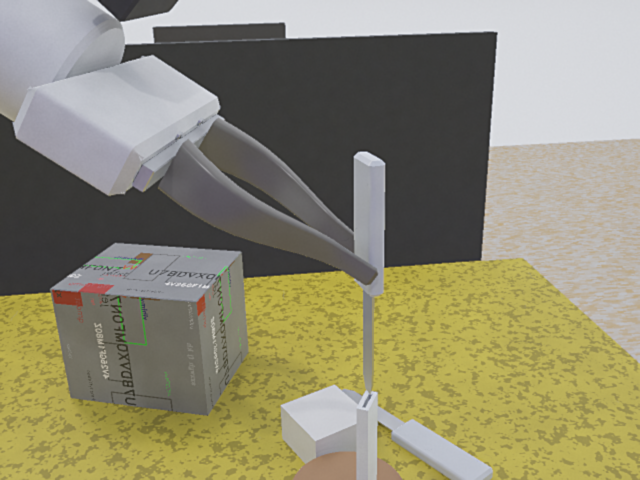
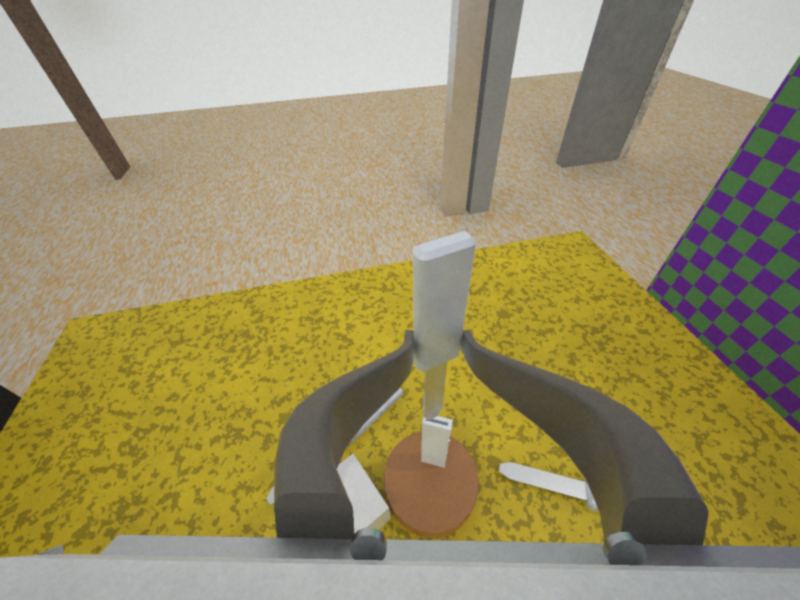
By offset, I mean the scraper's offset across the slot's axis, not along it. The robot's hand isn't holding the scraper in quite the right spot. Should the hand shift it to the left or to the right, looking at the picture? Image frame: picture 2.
It should shift it to the right.
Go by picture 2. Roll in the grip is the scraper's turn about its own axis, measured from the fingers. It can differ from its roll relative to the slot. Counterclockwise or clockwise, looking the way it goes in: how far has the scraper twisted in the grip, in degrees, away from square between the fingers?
counterclockwise, 26 degrees
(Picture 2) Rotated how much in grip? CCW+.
+26°
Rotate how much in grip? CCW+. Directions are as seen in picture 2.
-26°
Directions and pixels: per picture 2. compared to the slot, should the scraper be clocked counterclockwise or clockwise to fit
clockwise
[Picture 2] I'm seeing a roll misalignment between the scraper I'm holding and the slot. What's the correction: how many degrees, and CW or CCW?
40° CW
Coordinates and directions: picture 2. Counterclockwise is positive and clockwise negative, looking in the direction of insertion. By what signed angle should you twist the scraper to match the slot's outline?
-40°
